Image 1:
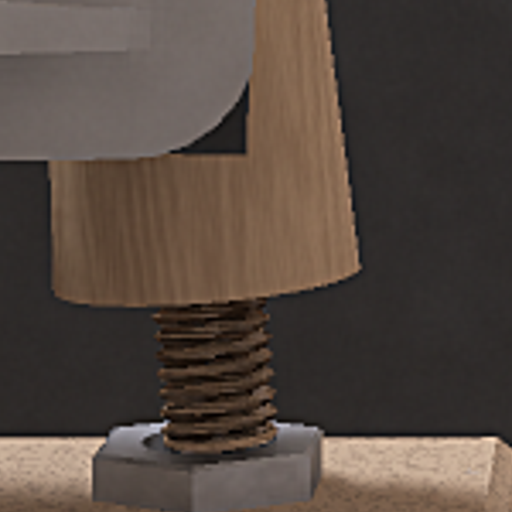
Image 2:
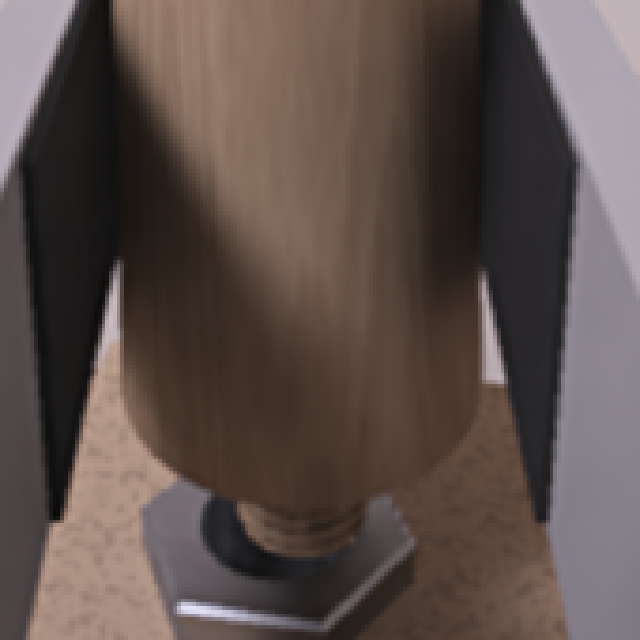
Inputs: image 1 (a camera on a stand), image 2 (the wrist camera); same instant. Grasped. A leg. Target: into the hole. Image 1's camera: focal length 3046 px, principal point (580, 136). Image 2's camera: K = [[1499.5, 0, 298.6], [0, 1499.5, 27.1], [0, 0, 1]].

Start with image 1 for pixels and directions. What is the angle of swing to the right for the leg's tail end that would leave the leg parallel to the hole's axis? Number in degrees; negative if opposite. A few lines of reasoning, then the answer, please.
Tip at (220, 440)
20 mm back along its center line: (201, 205)
If it were straight, that would be at (216, 205)
The difference has a component of 14.7 px to the left
At about 12.06 px/mm, that's 14.7 / 12.06 = 1.2 mm
Its tail end leans asin(1.2 / 20) = 3° that way, so its tip points to the right
Answer: 3
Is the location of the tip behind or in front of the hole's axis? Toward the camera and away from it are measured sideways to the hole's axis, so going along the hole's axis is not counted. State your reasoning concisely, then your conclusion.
Image 1: tip at (220, 440), hole at (209, 440)
Image 2: tip at (304, 508), hole at (275, 522)
Let g be the gap along the axis, d the offset away from image 1's camera, and s the offset to the right in image 1
s ≈ 1.0 mm
In image 1 it looks 0.0 mm out along the axis: 0.98 g + 0.21 d = 0.0
In image 2 it looks 2.2 mm across the axis (right is positive): -1.0 d + 0.08 s = 2.2
Solving: g = 0.5 mm, d = -2.1 mm
Answer: in front
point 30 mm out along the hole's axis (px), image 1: (202, 88)
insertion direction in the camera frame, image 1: [0.00, 0.99, 0.12]
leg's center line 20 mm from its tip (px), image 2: (301, 301)
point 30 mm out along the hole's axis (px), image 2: (269, 180)
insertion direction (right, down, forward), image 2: [0.01, 0.90, 0.44]
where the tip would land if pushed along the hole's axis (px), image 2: (304, 513)
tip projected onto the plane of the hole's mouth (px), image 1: (220, 445)
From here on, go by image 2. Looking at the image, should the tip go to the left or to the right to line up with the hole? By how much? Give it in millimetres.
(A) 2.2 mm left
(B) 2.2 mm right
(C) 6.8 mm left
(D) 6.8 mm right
A
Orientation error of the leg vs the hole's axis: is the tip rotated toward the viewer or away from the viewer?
away
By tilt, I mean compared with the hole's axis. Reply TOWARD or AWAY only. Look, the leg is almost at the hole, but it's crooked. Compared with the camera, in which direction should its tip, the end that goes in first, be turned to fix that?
TOWARD
